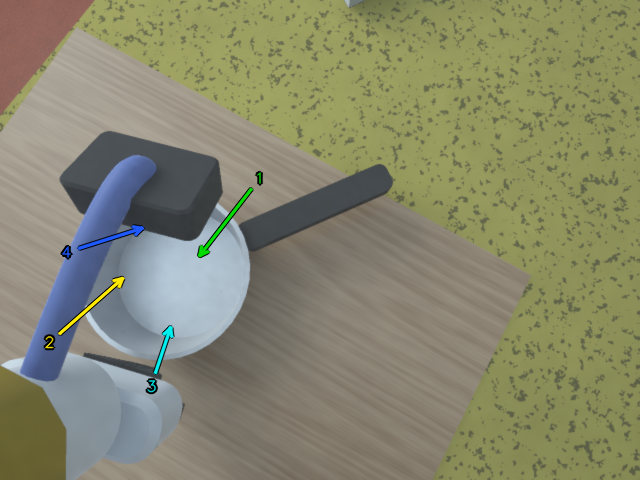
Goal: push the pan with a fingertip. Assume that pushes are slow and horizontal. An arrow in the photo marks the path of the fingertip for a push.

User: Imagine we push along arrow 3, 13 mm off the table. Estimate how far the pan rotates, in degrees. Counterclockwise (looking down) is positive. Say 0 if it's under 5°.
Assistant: 0
